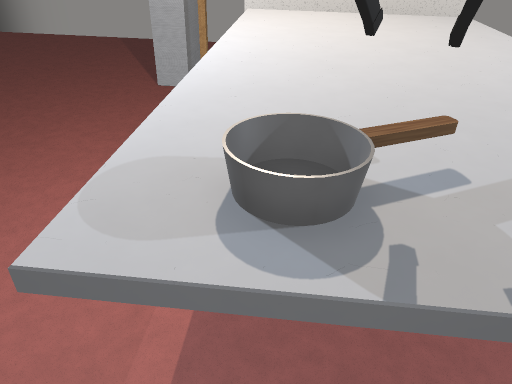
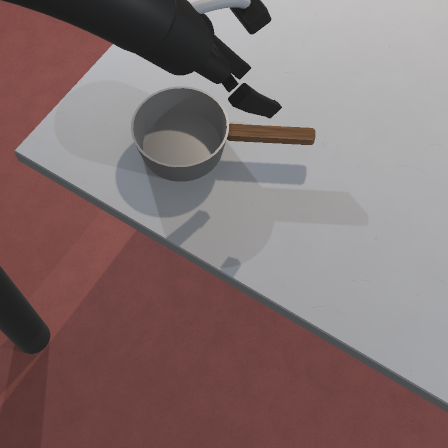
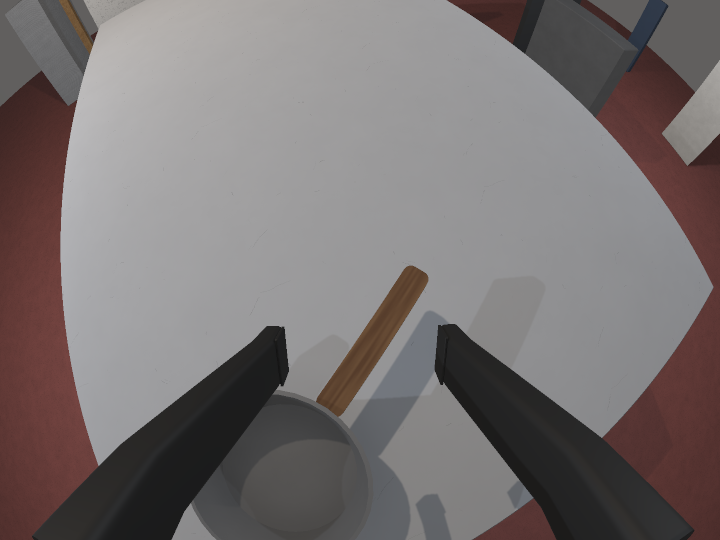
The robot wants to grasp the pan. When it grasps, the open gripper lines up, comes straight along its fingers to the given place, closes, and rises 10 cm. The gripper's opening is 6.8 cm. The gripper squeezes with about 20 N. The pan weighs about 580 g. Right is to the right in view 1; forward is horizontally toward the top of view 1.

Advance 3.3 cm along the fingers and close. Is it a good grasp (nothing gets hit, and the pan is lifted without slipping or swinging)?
No.
